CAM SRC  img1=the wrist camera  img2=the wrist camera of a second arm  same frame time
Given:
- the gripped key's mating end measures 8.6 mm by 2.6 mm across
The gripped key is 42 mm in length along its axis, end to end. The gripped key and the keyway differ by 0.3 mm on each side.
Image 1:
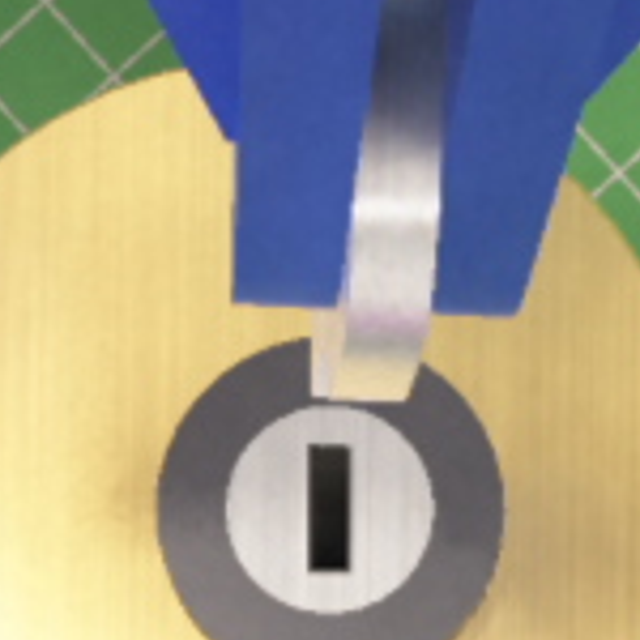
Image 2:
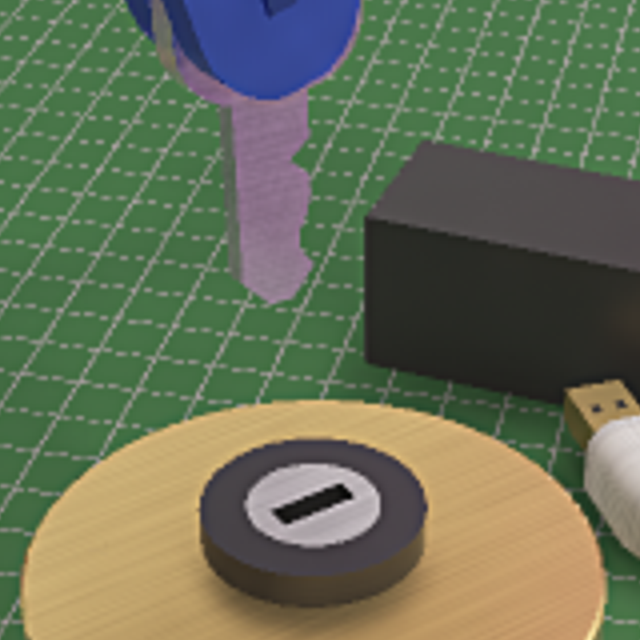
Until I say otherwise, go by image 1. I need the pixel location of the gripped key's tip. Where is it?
(332, 342)
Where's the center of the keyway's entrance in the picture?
(329, 509)
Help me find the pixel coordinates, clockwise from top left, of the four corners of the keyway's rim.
(308, 444), (352, 445), (351, 574), (306, 573)
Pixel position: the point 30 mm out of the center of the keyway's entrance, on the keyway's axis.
(317, 389)
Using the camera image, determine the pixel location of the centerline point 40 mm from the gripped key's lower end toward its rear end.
(396, 95)
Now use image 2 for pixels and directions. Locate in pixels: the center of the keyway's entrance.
(313, 504)
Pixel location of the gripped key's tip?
(275, 296)
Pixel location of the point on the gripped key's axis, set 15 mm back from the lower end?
(267, 155)
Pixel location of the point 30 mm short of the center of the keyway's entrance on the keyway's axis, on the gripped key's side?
(309, 266)
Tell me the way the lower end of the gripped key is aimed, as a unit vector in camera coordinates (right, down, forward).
[-0.02, 0.83, 0.55]
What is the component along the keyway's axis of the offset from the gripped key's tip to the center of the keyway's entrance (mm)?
27 mm
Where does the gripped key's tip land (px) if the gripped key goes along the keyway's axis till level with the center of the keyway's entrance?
(281, 511)
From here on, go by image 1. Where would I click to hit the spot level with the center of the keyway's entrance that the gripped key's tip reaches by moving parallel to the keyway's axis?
(341, 458)
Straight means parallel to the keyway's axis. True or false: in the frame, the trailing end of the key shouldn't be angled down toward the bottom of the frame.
True
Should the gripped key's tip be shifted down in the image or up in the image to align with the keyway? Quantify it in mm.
Down, 4 mm
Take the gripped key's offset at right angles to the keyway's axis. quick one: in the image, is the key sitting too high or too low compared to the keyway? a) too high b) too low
a
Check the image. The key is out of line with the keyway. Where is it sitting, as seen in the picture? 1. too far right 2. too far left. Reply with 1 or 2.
1
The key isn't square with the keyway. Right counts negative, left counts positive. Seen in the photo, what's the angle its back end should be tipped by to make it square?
5°
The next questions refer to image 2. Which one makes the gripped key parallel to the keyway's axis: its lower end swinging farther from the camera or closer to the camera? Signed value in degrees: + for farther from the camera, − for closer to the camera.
5
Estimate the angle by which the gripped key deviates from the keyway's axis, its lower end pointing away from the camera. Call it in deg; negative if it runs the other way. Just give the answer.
-5
